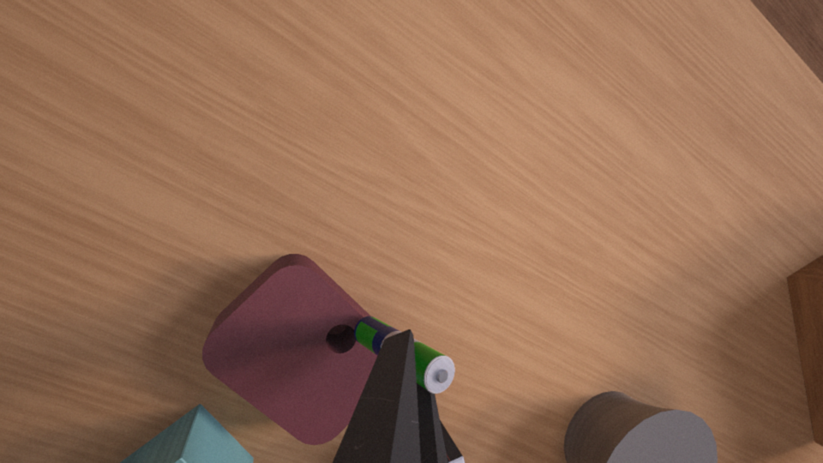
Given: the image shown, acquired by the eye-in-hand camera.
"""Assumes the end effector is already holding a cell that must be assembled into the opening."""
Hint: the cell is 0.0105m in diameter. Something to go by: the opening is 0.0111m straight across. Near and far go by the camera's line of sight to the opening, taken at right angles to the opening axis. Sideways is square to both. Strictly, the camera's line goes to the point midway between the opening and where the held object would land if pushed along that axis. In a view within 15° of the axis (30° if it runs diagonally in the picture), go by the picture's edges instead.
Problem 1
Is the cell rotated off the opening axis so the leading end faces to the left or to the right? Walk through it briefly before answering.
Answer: Leading end at (366, 330)
30 mm back along its center line: (412, 357)
If it were straight, that would be at (386, 367)
The difference has a component of 28.4 px to the right
At about 3.4 px/mm, that's 28.4 / 3.4 = 8.4 mm
Its rear end leans asin(8.4 / 30) = 16° that way, so its leading end points to the left
Answer: Left

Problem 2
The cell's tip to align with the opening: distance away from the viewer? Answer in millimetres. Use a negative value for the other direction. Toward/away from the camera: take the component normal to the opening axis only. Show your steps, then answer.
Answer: Leading end at (366, 330), opening at (341, 339)
Gap along the axis ≈ 3.7 mm
Pushed straight in, it lands at (364, 326)
Its miss has a component of 1.3 px toward the viewer
Scale that way ≈ 2.54 px/mm
Offset = 1.3 / 2.54 = 0.5 mm
Answer: 0.5

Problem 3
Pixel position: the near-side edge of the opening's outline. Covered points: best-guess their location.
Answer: (335, 325)

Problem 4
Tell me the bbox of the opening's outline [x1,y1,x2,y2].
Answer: [325, 324, 356, 353]

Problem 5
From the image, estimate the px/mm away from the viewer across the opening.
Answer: 2.6

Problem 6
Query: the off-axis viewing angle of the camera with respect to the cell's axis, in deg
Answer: 32

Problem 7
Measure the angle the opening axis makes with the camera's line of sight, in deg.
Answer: 23

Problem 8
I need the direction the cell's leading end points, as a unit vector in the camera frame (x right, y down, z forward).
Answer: [-0.55, -0.08, 0.83]

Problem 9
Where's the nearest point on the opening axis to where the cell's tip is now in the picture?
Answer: (342, 342)
